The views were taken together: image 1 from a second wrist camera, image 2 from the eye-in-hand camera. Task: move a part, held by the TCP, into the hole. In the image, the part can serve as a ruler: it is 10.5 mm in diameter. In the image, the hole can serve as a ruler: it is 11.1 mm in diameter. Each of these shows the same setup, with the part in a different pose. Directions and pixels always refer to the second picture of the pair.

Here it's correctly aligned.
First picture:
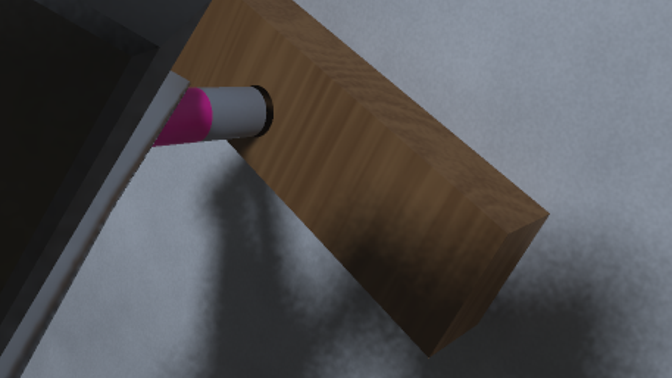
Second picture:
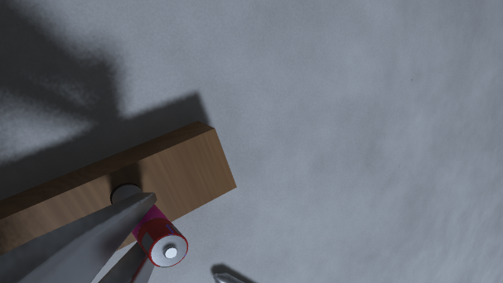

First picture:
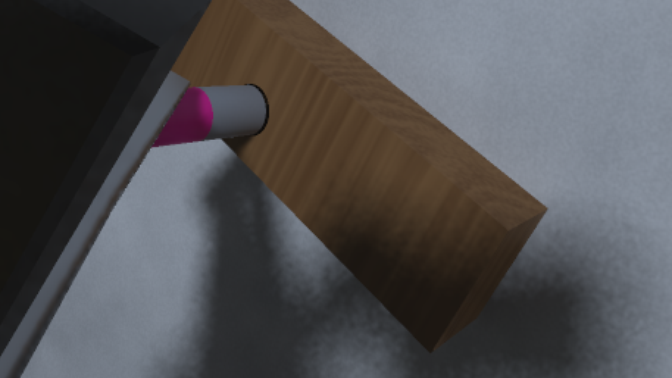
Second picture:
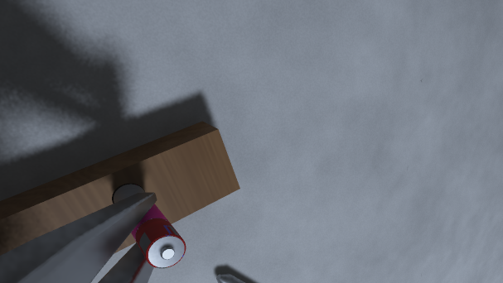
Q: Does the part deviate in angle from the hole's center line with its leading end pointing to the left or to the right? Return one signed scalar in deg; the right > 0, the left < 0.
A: 0

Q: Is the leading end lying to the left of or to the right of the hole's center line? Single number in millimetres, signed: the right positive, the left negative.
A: 0.1

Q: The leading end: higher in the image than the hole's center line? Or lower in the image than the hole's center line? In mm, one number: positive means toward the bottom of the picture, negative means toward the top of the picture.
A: 0.0
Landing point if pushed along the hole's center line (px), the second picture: (129, 197)
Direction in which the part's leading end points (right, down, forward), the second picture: [-0.62, -0.34, 0.70]

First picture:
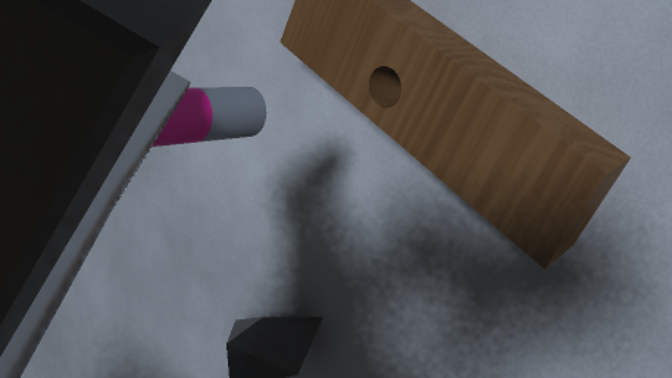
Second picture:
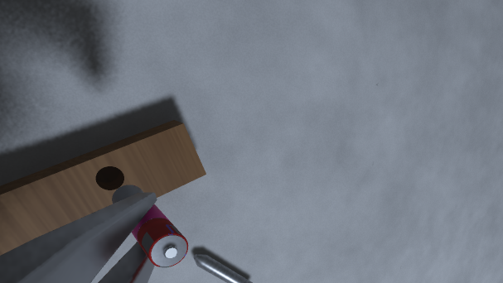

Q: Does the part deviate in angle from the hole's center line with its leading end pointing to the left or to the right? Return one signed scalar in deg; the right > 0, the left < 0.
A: -3

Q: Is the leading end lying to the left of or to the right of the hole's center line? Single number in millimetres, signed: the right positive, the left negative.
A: 1.0

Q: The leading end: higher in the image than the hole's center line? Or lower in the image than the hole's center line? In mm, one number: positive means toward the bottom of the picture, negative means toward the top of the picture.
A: -2.0
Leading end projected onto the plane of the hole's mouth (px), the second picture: (111, 173)
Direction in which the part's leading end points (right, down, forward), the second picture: [-0.64, -0.33, 0.69]

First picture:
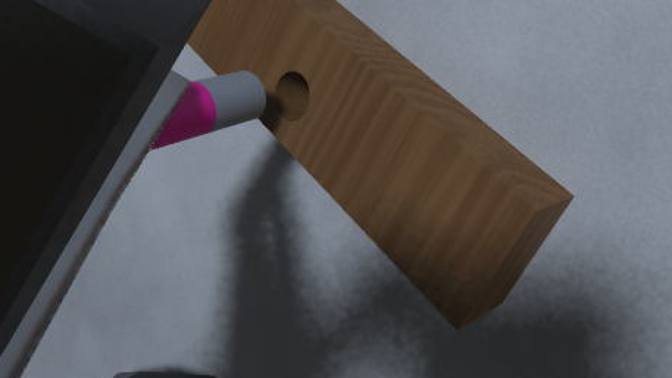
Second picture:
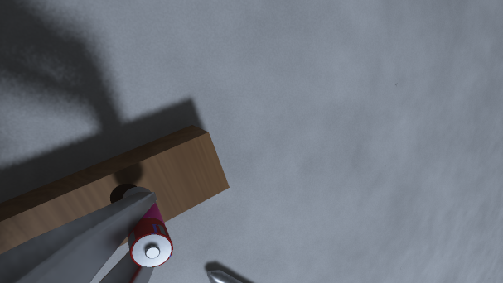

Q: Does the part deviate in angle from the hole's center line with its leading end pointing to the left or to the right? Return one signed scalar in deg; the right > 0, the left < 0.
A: 11

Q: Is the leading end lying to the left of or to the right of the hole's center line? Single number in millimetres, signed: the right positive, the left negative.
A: 2.0

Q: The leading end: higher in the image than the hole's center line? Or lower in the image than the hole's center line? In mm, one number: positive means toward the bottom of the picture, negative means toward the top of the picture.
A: -1.6
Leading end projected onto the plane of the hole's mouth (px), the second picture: (130, 191)
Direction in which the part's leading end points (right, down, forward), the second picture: [-0.51, -0.31, 0.80]

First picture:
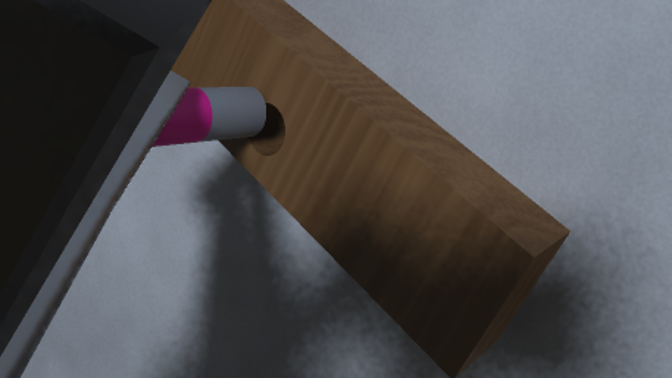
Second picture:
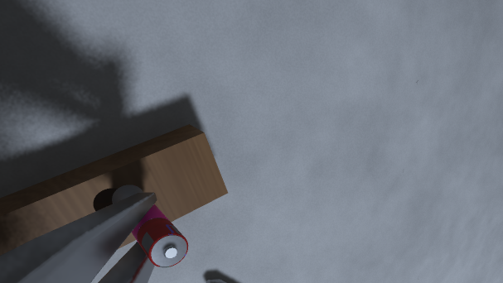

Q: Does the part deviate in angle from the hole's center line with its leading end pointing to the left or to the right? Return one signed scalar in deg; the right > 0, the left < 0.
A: -2

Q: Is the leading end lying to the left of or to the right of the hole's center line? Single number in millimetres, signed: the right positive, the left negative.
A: 5.3
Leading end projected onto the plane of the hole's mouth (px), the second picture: (128, 197)
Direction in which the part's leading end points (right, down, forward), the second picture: [-0.64, -0.33, 0.69]

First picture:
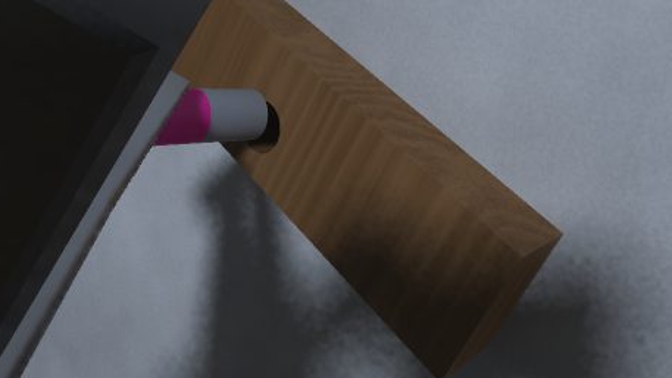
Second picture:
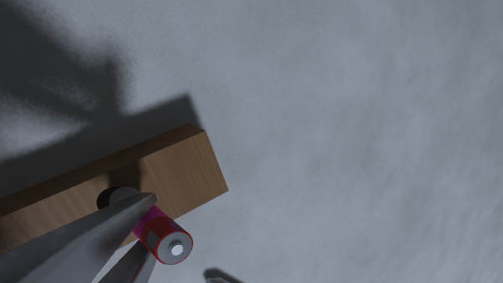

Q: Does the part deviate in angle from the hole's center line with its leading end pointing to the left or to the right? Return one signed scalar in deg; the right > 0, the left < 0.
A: -4

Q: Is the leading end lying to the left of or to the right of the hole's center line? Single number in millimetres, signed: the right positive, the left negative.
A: 3.2
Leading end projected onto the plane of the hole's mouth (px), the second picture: (125, 199)
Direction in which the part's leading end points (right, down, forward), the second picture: [-0.69, -0.30, 0.66]
